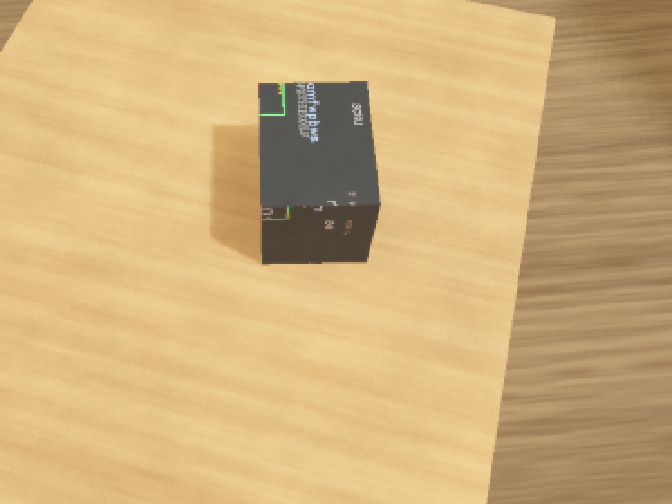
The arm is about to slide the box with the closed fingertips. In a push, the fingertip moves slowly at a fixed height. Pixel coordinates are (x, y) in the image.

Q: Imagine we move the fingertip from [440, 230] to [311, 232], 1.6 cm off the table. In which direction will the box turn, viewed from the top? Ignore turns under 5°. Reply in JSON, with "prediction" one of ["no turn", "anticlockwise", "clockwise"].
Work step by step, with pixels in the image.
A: In the image, it goes mostly left.
The center of mass is at [313, 174]. Projected to the push's height, it's at [312, 183].
The push's line passes below the center of mass.
Pushing left, below the center of mass, turns it clockwise.
Answer: {"prediction": "clockwise"}
